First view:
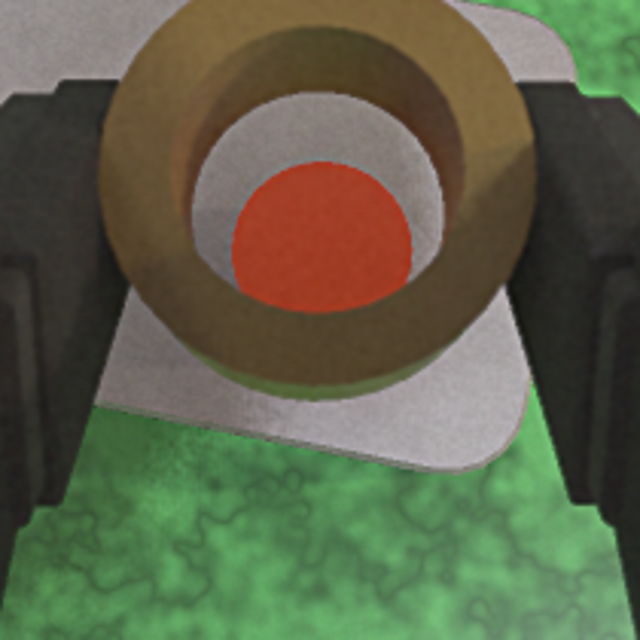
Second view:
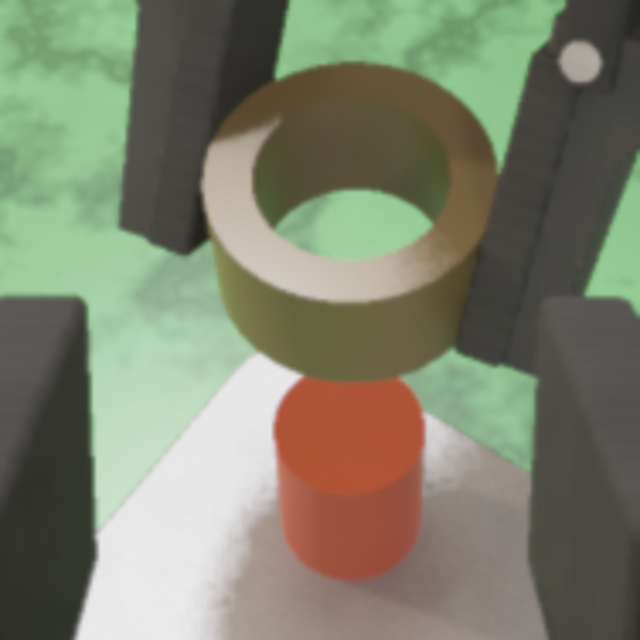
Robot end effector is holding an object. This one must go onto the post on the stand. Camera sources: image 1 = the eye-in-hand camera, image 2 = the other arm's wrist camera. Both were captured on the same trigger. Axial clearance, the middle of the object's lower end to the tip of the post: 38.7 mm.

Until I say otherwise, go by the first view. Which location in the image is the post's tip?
(322, 249)
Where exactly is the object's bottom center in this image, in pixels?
(318, 212)
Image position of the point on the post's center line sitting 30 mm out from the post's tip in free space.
(320, 203)
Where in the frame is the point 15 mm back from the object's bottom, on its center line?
(318, 177)
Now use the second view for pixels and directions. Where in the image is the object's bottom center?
(354, 265)
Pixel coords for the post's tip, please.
(348, 426)
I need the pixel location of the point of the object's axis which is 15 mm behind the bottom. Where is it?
(351, 198)
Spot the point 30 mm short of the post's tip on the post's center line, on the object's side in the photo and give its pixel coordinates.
(346, 317)
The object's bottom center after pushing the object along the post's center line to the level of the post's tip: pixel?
(357, 413)
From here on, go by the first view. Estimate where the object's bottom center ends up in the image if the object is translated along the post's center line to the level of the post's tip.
(320, 270)
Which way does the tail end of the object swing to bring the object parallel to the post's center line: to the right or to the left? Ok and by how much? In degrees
0°
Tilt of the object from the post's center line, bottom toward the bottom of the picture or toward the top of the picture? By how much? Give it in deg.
down, 1°
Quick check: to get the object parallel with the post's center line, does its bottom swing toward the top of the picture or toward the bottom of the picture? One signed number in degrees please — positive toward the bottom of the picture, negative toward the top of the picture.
-1
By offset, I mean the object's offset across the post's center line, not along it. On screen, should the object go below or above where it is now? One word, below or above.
above
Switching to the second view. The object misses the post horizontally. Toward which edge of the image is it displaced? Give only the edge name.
right
